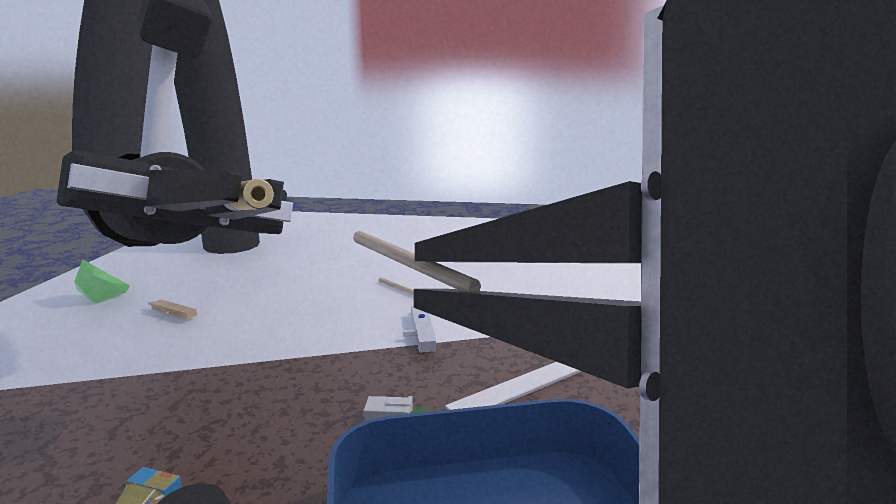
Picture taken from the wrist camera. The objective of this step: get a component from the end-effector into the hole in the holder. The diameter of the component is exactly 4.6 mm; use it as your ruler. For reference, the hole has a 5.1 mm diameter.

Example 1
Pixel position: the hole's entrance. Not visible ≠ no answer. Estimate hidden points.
x=258, y=193
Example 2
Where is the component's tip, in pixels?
x=358, y=236
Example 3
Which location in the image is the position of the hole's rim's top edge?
x=258, y=186
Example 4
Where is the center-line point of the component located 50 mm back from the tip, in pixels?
x=436, y=271
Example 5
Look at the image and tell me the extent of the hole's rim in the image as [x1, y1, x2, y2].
[251, 186, 265, 200]
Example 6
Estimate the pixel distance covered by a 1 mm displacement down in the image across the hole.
2.8
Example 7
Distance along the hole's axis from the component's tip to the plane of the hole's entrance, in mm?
25.8 mm
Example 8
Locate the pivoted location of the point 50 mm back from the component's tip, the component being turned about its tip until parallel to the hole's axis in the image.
x=439, y=240
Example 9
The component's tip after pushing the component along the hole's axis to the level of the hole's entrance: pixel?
x=328, y=235
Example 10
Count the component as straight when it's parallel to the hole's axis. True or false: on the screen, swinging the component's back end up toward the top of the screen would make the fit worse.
False
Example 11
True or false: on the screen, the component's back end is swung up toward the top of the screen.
False
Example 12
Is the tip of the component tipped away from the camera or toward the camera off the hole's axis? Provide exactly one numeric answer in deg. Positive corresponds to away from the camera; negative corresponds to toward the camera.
1
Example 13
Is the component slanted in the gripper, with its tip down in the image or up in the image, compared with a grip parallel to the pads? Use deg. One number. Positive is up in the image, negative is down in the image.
13
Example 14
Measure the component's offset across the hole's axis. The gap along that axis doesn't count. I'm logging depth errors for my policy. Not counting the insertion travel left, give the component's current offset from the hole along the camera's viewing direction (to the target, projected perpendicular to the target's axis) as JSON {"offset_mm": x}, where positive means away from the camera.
{"offset_mm": 26.3}
